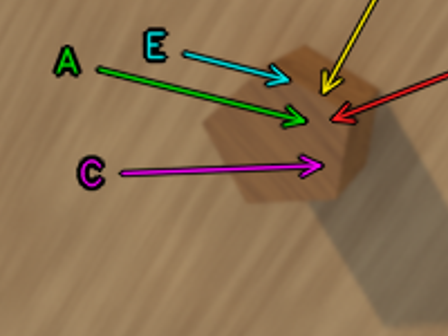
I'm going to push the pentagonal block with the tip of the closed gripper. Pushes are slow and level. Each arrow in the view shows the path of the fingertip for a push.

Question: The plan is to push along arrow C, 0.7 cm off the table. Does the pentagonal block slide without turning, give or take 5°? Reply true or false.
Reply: false
